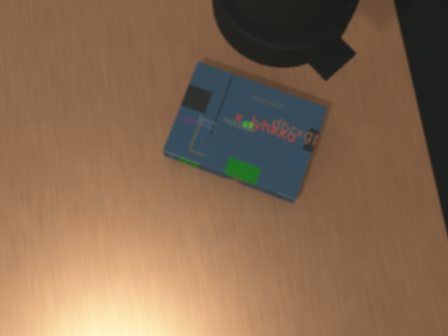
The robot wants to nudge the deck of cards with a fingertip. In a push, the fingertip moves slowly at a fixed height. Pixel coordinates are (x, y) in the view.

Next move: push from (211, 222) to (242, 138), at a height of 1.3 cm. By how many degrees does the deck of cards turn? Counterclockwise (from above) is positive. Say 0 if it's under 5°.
0
